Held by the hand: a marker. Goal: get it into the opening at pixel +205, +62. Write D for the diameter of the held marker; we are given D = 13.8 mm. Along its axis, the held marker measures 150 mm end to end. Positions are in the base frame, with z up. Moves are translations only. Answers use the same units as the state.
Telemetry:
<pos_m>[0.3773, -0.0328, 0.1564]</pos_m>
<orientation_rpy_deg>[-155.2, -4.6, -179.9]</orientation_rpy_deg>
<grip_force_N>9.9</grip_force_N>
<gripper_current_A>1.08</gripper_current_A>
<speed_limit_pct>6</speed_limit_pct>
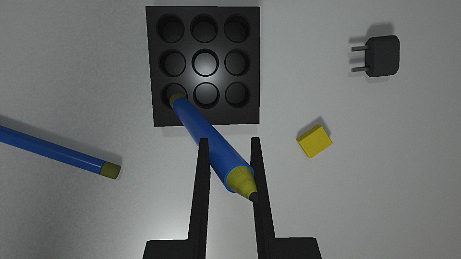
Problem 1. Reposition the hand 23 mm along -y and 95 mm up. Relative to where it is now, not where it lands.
[0.0000, -0.0230, 0.0950]
